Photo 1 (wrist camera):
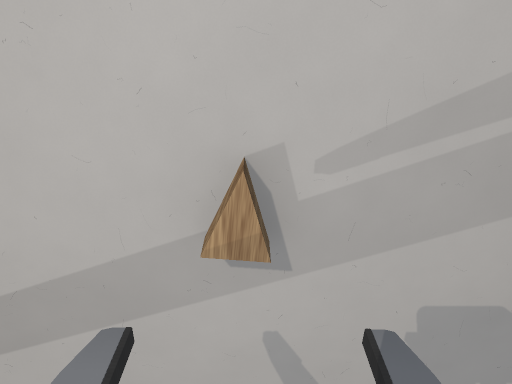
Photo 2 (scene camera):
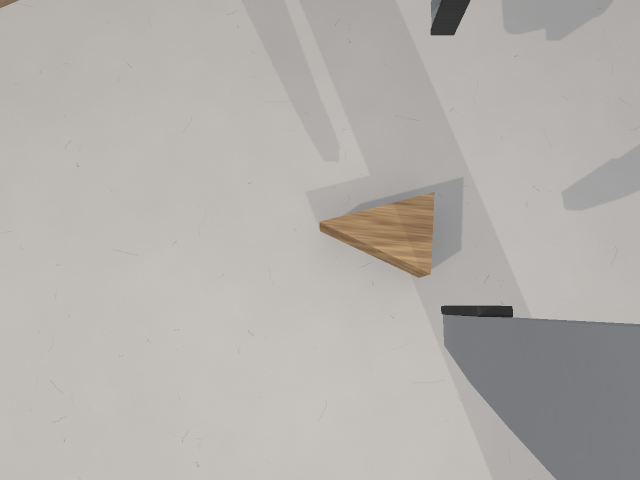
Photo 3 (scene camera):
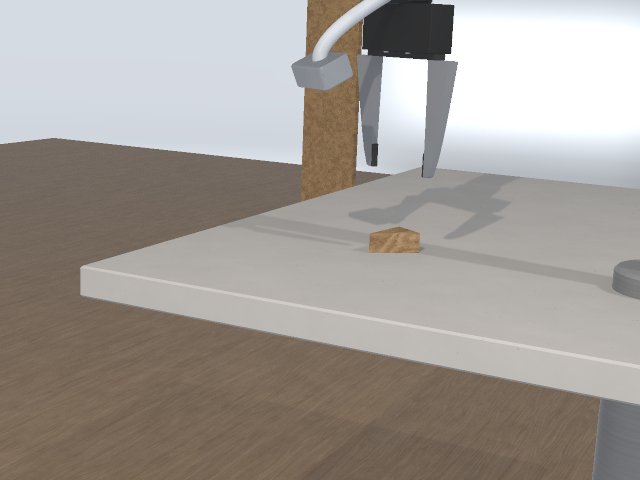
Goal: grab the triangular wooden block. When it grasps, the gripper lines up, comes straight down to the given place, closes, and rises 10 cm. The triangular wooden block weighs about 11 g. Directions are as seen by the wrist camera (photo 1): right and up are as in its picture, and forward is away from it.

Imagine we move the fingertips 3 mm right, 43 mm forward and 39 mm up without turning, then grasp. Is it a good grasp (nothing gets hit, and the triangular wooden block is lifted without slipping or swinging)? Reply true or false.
false

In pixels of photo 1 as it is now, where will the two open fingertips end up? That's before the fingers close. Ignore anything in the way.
(173, 212) and (341, 214)

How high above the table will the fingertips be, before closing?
26 mm

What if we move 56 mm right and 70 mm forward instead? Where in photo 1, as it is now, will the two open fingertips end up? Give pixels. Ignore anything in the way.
(281, 281) and (425, 282)
